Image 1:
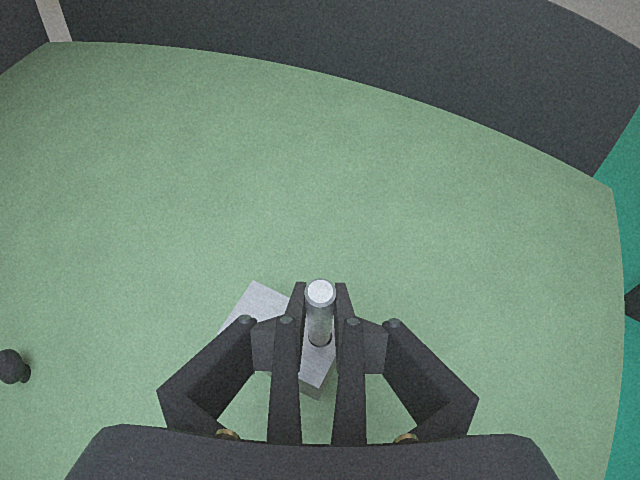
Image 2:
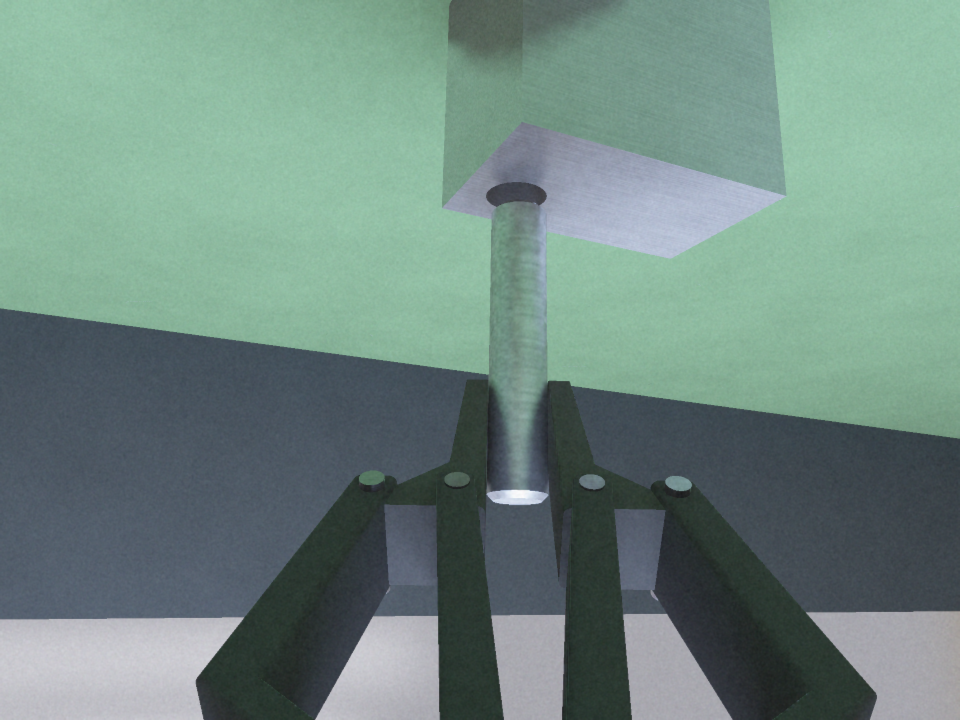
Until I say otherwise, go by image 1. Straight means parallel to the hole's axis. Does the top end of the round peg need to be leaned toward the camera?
No
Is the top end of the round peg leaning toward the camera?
Yes
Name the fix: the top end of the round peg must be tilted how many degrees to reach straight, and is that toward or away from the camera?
3 degrees away from the camera
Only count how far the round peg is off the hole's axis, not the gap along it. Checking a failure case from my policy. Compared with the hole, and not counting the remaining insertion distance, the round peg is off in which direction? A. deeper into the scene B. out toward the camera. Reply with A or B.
B
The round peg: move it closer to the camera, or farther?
Farther
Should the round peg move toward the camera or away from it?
away
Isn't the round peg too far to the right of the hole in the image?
No
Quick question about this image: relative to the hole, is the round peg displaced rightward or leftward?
It's displaced leftward.
